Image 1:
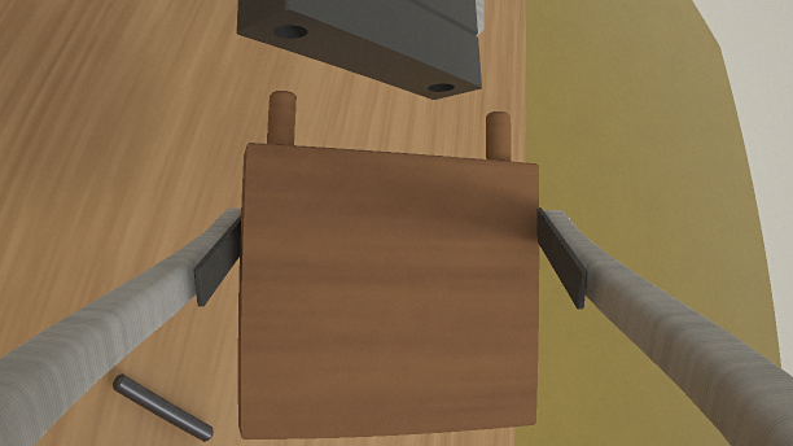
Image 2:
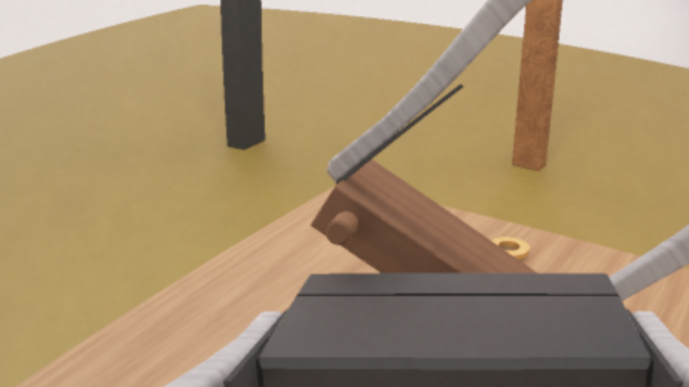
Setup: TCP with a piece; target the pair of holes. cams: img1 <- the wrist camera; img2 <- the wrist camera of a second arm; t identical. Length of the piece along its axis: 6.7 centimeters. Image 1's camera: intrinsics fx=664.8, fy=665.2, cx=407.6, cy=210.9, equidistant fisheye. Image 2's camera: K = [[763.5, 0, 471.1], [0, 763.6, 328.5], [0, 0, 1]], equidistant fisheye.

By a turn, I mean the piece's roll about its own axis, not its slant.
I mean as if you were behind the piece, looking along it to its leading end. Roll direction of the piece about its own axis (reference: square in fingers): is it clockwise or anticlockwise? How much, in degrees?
Clockwise, 17 deg
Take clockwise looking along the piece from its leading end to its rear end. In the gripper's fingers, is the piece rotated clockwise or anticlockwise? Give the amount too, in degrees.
Anticlockwise, 17 deg
